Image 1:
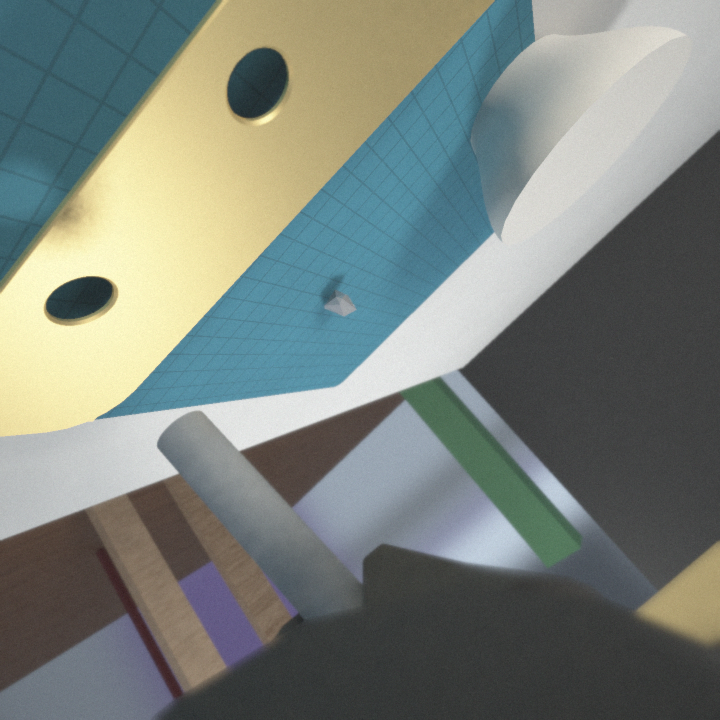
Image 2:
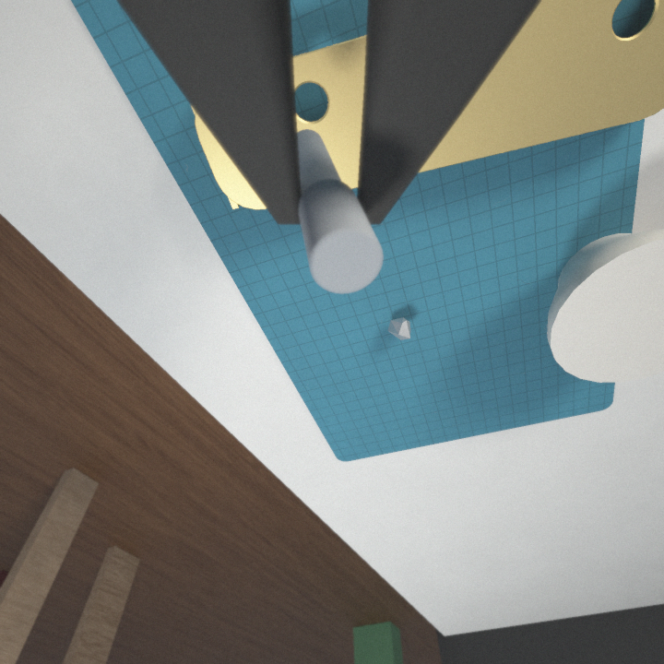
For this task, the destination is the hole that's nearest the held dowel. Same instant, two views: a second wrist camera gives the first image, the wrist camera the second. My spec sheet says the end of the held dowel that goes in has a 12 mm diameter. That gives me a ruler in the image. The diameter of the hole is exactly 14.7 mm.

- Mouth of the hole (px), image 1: (83, 301)
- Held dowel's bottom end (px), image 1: (181, 430)
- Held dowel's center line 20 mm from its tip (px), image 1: (239, 495)
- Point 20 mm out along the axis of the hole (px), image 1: (124, 366)
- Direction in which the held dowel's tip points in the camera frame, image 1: [-0.72, -0.64, 0.28]
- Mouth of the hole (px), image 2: (310, 103)
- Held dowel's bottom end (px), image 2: (307, 147)
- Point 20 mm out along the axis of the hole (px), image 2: (308, 114)
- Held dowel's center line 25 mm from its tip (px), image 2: (315, 170)
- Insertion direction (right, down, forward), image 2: [0.00, -0.63, 0.78]
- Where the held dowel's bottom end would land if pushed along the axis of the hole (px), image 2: (310, 121)
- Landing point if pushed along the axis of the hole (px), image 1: (103, 311)

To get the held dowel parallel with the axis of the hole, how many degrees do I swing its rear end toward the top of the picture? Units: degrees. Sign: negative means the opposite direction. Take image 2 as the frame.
0

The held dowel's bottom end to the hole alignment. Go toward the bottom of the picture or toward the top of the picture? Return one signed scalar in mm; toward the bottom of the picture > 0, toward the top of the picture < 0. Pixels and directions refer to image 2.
-6.9

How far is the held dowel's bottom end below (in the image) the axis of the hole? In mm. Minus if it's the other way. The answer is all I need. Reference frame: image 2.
6.9

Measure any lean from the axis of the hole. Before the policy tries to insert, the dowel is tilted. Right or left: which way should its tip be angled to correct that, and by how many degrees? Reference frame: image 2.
Right, 8 degrees

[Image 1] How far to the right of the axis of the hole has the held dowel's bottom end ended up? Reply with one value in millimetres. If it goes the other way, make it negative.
2.6

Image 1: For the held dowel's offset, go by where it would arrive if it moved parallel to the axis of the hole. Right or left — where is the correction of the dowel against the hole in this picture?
Left

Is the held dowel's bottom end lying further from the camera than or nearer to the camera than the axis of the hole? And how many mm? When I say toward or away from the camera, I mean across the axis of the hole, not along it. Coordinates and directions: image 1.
Further, 6.3 mm
